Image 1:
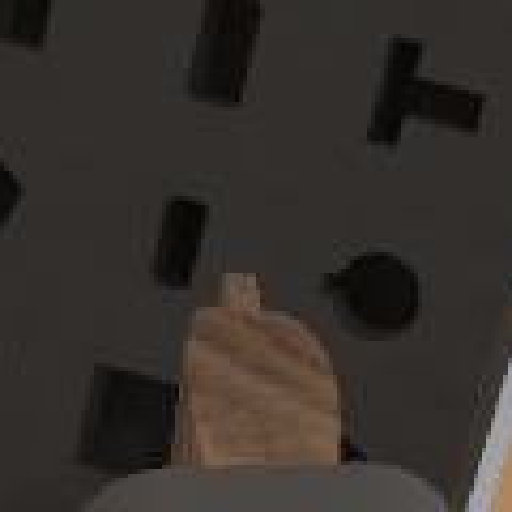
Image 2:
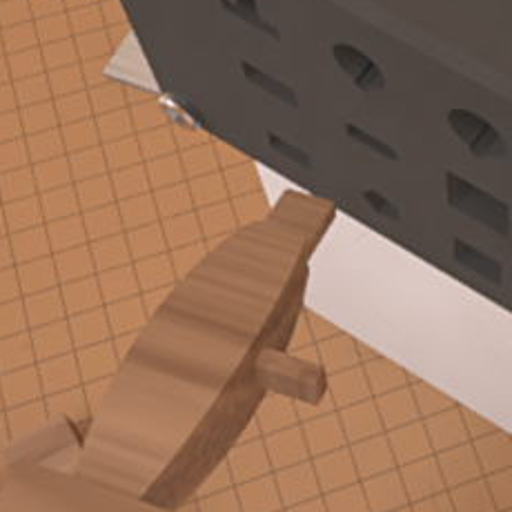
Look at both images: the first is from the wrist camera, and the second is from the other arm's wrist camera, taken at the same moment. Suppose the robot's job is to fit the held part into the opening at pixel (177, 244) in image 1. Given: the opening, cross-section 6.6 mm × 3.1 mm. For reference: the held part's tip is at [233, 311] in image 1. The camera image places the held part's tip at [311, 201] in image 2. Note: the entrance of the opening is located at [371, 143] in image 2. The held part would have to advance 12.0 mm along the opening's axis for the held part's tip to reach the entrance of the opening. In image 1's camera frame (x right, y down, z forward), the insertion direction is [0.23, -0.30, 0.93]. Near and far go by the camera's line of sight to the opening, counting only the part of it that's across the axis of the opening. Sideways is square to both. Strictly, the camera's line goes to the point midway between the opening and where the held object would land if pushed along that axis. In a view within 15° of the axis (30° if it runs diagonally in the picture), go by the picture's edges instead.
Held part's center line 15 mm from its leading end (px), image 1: [244, 402]
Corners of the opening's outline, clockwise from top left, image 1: [168, 195], [207, 205], [186, 292], [147, 282]
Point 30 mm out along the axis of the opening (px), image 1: [83, 293]
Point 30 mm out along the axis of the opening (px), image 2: [201, 355]
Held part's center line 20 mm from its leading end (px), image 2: [214, 349]
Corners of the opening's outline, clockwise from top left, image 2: [346, 122], [394, 150], [396, 164], [349, 136]
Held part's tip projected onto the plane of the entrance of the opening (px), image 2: [379, 118]
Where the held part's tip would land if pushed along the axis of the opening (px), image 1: [261, 290]

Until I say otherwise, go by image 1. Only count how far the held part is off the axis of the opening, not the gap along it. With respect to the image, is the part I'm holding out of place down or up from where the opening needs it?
down

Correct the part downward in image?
No

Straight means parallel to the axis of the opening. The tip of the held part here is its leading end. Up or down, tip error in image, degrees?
Up 15°

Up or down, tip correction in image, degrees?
Down 15°

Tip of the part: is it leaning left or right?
Left.
